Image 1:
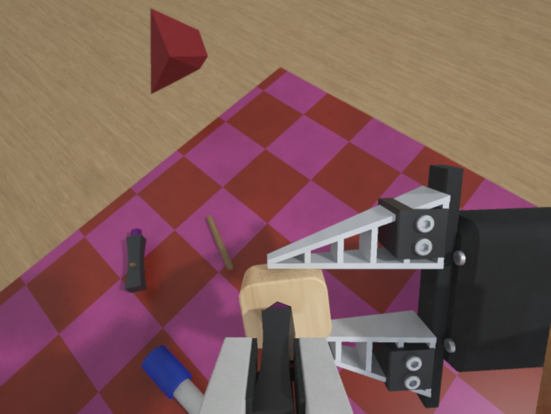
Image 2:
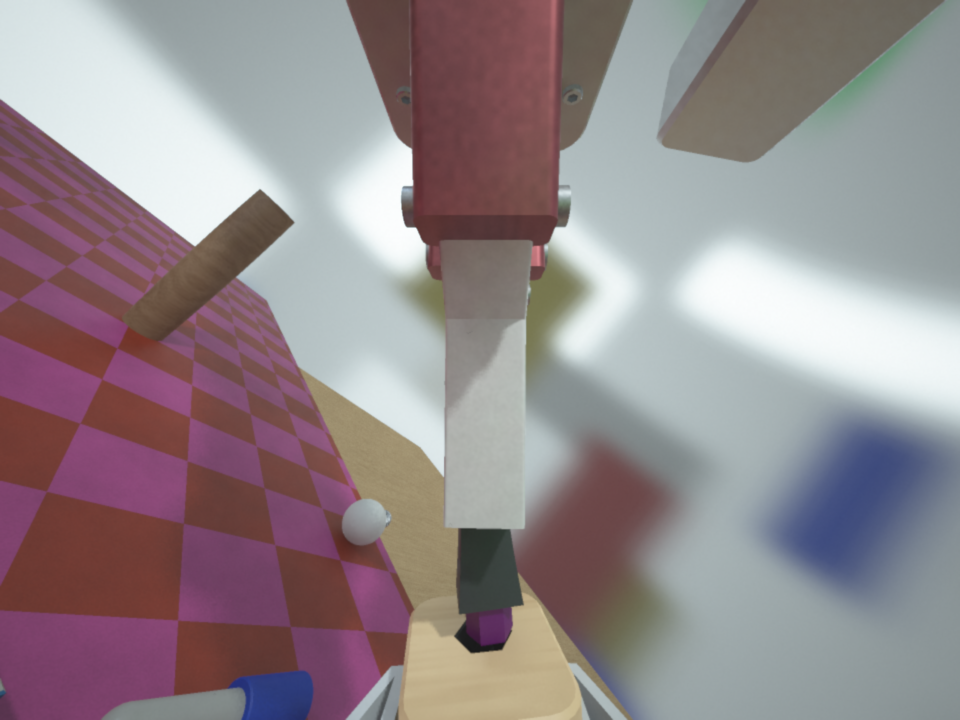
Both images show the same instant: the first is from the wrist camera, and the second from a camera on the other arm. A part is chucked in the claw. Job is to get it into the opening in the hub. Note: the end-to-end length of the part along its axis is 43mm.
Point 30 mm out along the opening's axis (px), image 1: (279, 379)
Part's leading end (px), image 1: (279, 311)
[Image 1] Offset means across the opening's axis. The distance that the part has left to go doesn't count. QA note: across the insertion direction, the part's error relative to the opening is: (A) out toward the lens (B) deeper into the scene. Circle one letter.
A
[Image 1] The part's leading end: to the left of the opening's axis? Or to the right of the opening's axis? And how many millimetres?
0 mm
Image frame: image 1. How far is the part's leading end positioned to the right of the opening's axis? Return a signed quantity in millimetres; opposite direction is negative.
0
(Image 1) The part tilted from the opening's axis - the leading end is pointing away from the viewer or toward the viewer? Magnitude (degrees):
Toward, 3°
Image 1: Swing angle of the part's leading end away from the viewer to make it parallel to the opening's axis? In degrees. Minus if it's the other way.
+3
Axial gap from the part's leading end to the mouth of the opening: 0 mm
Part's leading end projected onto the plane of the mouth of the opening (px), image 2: (490, 633)
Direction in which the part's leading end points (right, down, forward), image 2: [0.07, 0.99, -0.12]
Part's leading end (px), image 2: (490, 631)
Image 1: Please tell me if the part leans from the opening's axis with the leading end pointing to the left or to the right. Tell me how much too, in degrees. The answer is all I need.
Right, 1°
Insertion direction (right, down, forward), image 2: [0.02, 1.00, -0.10]
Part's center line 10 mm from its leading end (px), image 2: (486, 569)
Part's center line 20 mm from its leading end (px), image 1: (277, 353)
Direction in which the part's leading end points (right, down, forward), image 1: [0.03, -0.29, 0.96]
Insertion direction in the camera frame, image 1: [0.01, -0.24, 0.97]
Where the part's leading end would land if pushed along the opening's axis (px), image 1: (279, 311)
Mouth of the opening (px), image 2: (483, 633)
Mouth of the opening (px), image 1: (279, 314)
